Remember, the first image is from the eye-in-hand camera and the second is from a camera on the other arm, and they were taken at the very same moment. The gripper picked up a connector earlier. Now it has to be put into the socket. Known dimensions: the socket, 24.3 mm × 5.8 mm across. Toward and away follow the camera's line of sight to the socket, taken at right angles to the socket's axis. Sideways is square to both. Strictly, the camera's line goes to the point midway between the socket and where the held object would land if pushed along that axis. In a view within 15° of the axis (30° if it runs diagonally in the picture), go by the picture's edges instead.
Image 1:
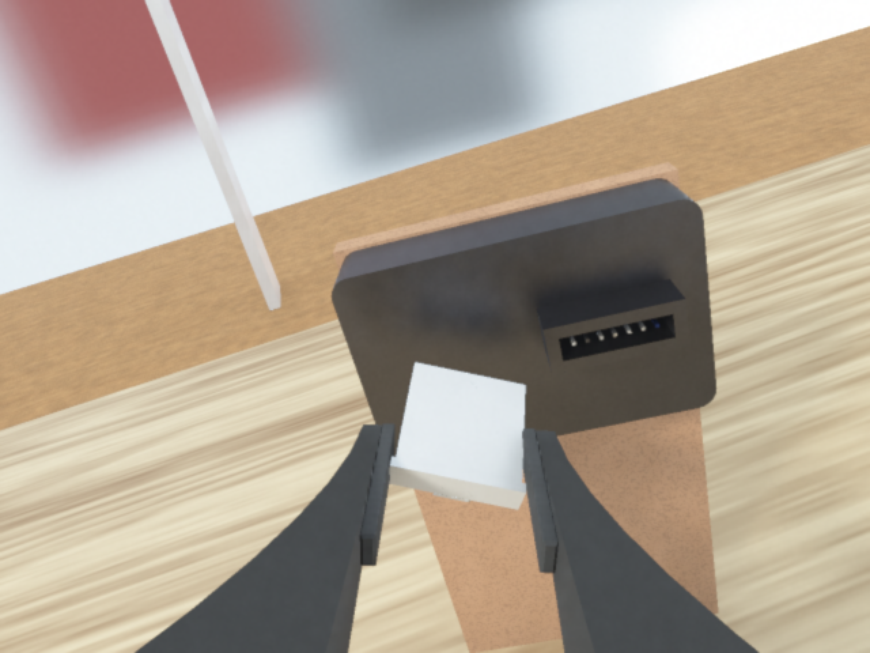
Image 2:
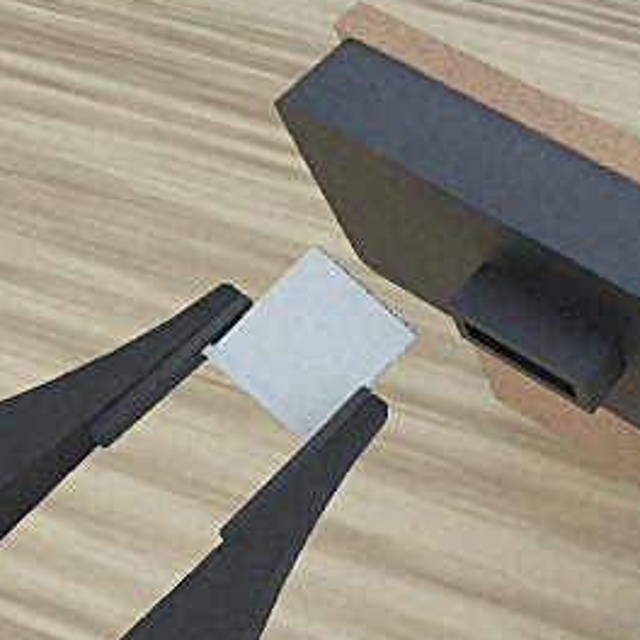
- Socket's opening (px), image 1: [617, 338]
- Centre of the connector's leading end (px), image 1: [467, 381]
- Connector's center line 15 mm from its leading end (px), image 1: [461, 436]
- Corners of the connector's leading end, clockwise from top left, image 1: [415, 361], [525, 384], [518, 400], [411, 378]
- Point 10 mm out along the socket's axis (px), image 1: [628, 361]
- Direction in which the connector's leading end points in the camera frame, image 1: [0.12, -0.68, 0.73]
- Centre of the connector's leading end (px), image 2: [368, 290]
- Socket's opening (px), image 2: [519, 359]
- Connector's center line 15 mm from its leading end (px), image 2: [310, 350]
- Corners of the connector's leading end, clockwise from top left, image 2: [314, 243], [321, 247], [420, 335], [416, 333]
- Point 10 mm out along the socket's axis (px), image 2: [483, 403]
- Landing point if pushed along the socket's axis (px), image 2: [379, 278]
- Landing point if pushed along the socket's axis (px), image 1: [467, 374]
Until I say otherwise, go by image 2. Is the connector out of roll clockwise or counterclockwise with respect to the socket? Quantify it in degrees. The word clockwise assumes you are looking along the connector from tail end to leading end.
25° clockwise
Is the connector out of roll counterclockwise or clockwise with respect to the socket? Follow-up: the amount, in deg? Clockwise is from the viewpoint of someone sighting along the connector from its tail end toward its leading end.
25° clockwise
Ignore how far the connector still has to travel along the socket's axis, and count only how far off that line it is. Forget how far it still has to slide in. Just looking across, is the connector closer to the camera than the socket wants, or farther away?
farther away
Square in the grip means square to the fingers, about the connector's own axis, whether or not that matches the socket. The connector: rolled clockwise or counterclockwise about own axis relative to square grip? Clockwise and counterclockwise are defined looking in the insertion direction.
Clockwise
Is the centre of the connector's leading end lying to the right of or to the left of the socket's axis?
Left
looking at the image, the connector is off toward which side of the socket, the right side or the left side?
the left side
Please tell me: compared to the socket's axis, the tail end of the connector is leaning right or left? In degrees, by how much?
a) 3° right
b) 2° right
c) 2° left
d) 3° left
c
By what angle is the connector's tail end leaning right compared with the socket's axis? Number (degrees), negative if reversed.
-2
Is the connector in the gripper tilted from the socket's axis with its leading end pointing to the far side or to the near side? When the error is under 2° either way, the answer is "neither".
Near side
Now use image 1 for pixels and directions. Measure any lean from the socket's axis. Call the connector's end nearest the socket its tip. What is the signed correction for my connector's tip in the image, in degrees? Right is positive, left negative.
-11°
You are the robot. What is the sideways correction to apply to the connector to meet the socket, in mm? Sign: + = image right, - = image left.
+33.0 mm
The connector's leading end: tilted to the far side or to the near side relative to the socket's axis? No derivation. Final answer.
Near side
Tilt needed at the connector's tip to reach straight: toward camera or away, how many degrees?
Away, 14°
